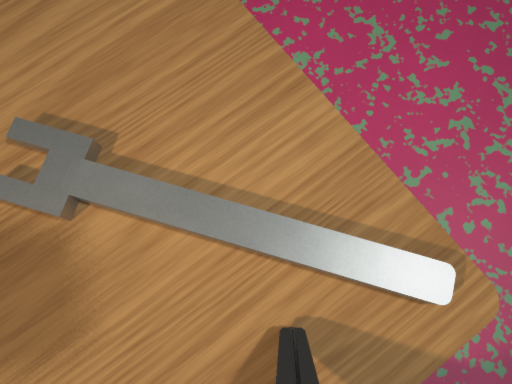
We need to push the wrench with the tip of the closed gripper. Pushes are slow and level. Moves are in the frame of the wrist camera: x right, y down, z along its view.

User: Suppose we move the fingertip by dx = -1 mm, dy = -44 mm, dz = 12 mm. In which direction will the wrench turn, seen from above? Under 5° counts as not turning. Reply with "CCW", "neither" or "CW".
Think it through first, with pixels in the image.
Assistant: The push goes from (291, 331) to (287, 205).
In the image, it goes mostly up.
The center of mass is at (193, 212).
The push's line passes right of the center of mass.
Pushing up, right of the center of mass, turns it counterclockwise.
Answer: CCW

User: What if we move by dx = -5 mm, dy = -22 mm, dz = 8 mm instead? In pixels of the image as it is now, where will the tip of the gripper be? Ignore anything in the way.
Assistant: (276, 265)

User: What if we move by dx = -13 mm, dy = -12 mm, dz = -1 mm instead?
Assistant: (255, 300)

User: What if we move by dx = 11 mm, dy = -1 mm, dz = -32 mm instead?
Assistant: (345, 370)

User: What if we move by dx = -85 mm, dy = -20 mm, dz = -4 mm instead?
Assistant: (44, 278)

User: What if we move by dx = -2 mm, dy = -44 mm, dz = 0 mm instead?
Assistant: (284, 207)
